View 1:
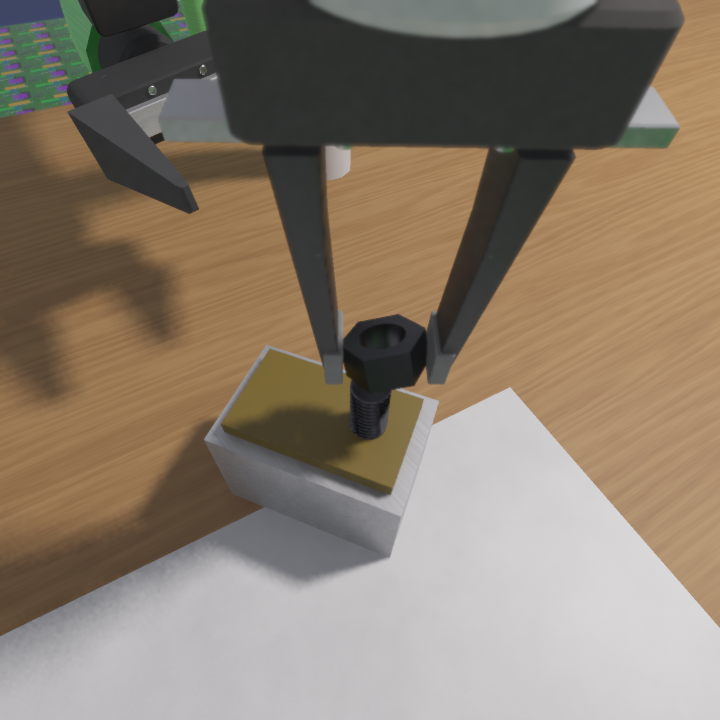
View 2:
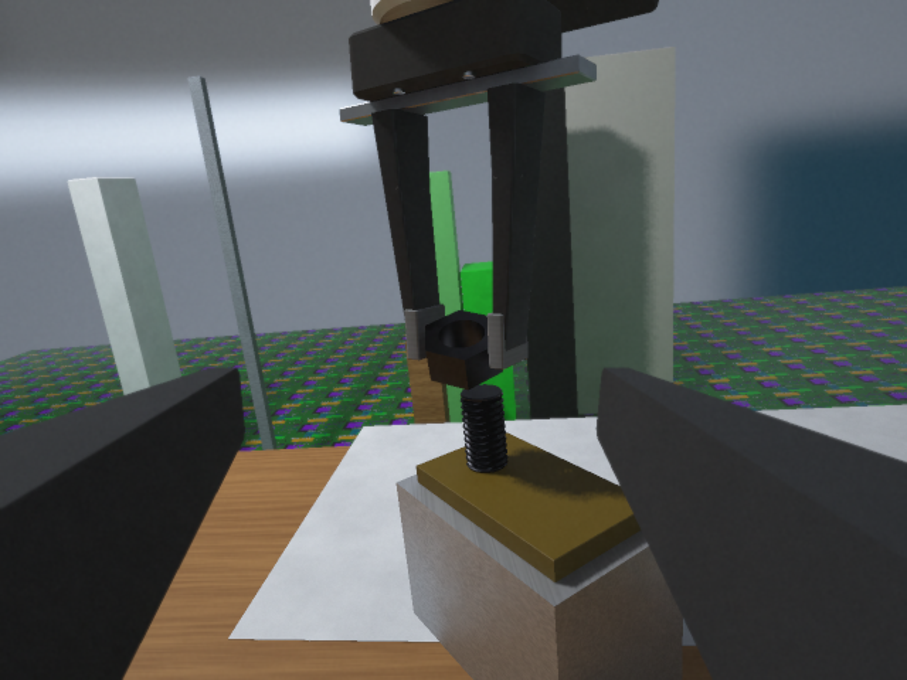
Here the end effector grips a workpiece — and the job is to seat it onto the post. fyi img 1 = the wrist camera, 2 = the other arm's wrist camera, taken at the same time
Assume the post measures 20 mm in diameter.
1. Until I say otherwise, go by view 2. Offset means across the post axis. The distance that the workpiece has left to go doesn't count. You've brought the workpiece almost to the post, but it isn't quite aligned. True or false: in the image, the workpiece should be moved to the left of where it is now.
False
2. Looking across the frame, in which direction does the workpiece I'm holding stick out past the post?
To the left.
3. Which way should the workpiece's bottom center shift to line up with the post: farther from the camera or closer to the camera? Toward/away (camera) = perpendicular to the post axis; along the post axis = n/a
Closer
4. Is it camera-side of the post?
No.
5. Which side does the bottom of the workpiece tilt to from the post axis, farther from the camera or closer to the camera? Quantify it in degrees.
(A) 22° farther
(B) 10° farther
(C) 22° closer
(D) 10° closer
A
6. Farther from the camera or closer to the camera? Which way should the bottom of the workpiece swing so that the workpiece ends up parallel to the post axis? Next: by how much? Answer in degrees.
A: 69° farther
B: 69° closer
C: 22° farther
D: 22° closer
D
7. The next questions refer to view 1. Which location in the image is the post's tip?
(370,385)
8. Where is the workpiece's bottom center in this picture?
(387,368)
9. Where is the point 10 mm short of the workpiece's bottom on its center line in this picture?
(384,349)
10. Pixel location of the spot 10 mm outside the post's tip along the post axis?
(371,372)
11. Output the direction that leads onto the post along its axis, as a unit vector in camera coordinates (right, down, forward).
[-0.02, 0.61, 0.79]
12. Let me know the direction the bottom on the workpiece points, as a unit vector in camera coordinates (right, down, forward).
[0.18, 0.82, 0.54]
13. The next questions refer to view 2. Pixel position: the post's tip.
(481,391)
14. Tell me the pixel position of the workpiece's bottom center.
(465,363)
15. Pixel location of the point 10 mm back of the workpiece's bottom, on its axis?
(463,346)
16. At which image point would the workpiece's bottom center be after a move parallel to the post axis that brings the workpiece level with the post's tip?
(468,389)
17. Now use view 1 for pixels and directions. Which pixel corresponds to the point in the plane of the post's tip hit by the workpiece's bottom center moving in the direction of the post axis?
(385,384)
